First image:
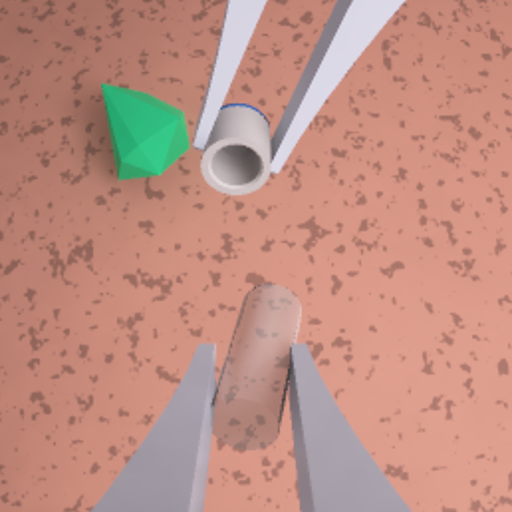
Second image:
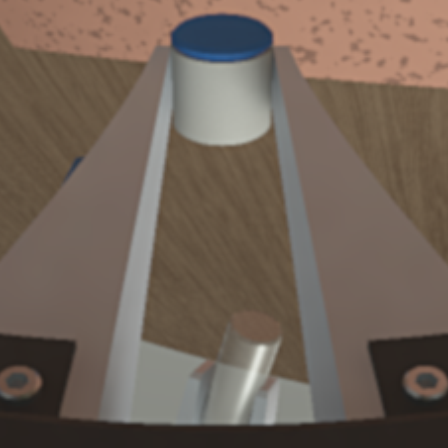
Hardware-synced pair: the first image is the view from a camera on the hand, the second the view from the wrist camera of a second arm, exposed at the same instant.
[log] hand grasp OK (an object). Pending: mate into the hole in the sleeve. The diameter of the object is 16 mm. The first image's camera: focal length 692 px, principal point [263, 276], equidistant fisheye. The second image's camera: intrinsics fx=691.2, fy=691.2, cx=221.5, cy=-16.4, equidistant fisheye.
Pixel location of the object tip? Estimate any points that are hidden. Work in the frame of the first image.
[272, 306]
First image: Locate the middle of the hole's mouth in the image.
[235, 167]
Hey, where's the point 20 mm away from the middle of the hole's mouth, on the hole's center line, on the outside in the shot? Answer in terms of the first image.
[234, 203]
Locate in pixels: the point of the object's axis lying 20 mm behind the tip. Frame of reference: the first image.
[260, 354]
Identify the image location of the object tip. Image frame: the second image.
[256, 325]
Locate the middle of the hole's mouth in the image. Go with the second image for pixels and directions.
[222, 119]
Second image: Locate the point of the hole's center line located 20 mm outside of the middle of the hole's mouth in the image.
[222, 186]
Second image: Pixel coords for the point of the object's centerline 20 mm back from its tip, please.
[240, 372]
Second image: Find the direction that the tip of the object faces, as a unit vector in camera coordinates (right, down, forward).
[0.21, -0.96, -0.20]
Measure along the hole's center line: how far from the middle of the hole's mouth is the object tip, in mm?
66.8 mm
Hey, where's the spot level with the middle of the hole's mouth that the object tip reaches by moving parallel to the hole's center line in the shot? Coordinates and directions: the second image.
[263, 131]
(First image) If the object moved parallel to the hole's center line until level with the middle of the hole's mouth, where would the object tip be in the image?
[269, 163]
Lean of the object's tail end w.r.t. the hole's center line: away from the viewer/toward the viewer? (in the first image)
Toward
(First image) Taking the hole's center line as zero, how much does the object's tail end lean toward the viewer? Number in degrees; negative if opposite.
10
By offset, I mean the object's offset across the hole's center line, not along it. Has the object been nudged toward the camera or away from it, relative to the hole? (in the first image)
Toward it
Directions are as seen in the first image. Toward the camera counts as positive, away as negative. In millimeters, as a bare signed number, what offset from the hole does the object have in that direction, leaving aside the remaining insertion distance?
1.8
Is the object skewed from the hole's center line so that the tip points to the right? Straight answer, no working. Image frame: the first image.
Yes
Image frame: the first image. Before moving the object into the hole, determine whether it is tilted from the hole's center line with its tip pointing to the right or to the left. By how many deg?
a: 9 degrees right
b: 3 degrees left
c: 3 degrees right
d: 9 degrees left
a
